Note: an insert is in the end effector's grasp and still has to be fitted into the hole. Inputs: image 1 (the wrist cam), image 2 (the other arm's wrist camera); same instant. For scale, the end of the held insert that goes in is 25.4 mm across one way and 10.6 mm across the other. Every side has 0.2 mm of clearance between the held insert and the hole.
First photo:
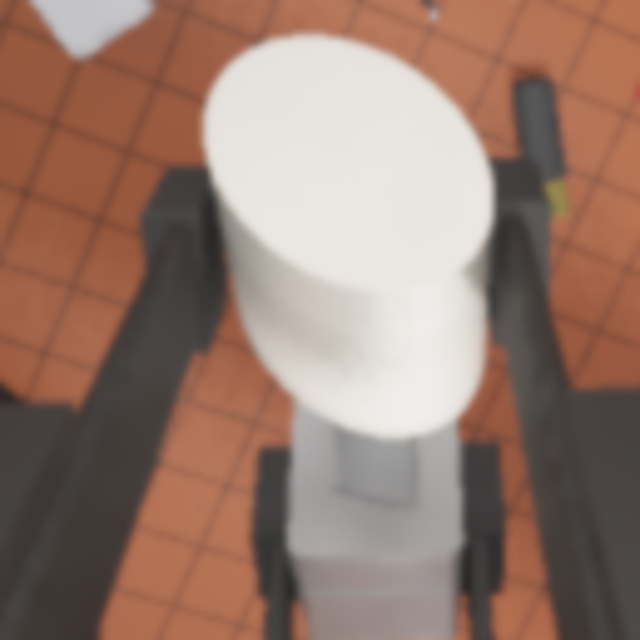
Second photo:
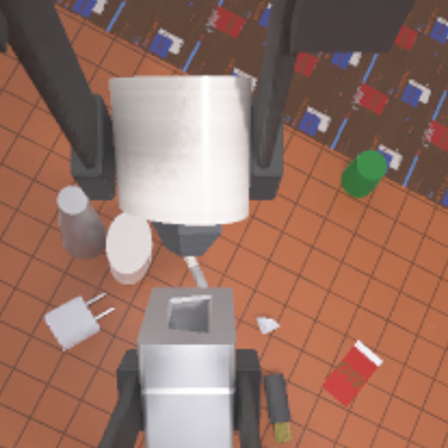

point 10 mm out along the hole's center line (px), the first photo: (372, 394)
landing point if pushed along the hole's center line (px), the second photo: (184, 308)
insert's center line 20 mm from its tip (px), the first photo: (353, 265)
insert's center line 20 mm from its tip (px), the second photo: (180, 176)
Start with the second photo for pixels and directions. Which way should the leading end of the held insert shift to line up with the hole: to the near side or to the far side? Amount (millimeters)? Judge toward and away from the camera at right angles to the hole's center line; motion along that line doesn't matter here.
3.4 mm to the near side
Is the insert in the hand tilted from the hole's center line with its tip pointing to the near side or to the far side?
near side
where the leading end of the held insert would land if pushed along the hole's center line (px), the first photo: (364, 408)
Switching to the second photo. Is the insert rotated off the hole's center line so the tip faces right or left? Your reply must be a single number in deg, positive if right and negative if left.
0
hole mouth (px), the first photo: (375, 427)
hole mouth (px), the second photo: (189, 312)
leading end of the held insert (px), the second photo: (182, 251)
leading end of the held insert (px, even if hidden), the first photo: (359, 350)
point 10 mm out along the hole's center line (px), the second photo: (188, 279)
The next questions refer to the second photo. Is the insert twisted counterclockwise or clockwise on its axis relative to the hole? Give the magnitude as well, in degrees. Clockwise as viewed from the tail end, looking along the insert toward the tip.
28° counterclockwise
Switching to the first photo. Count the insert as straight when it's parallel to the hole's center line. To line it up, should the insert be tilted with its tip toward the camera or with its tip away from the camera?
Tilt it 2° with its tip away from the camera.
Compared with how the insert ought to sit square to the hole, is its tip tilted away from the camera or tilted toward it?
Toward it
